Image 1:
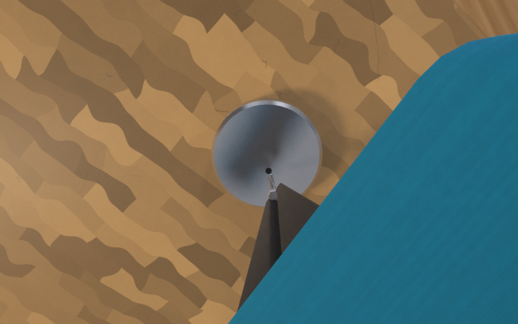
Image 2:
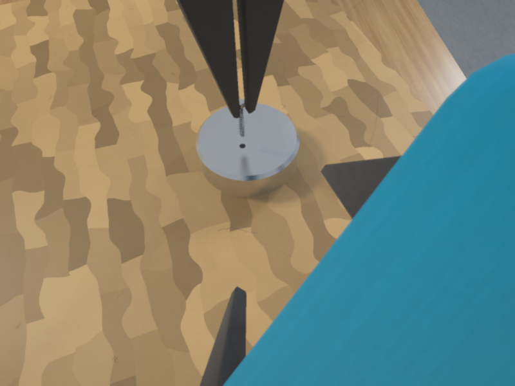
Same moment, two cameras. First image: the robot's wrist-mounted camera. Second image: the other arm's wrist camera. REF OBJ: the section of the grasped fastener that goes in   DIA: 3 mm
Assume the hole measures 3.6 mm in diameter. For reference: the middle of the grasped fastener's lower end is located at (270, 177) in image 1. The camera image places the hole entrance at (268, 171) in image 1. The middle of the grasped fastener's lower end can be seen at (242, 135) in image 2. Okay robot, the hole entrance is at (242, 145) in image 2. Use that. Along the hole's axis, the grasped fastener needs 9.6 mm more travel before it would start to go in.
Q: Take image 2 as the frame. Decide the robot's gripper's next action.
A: Shift the grasped fastener 0.7 mm away from the viewer. Then guide it straight in.

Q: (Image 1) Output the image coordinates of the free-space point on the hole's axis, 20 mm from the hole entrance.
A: (269, 182)

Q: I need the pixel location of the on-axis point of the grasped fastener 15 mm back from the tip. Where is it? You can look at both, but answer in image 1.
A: (272, 187)

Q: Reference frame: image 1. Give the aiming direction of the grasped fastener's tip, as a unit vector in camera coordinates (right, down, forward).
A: [-0.03, -0.28, 0.96]

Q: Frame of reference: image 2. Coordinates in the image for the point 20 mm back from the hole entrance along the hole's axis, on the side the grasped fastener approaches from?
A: (240, 120)

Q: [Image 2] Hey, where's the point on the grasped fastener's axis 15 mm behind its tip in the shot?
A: (240, 115)

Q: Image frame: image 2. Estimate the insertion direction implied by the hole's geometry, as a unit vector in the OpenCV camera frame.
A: [0.02, 0.57, 0.82]

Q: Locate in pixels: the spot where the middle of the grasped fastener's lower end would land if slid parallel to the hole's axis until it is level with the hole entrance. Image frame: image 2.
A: (243, 146)

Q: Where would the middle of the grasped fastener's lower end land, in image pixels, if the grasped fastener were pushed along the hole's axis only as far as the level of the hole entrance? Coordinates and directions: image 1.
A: (269, 171)
